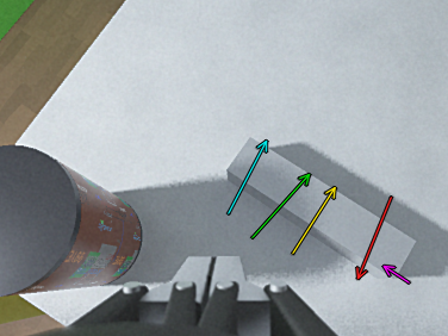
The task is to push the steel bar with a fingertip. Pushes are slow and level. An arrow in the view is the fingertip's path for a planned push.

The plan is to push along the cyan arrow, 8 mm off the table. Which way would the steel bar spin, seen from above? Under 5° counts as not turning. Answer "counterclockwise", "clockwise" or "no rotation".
clockwise
